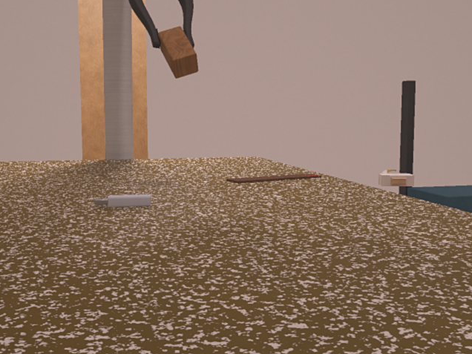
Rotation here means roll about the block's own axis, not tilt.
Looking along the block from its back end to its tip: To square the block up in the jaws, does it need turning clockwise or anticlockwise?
Anticlockwise

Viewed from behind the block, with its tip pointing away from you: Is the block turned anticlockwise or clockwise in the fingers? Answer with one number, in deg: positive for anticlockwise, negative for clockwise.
-19

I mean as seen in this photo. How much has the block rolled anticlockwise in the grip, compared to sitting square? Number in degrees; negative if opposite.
19

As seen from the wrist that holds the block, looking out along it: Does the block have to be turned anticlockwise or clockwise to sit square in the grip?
Anticlockwise
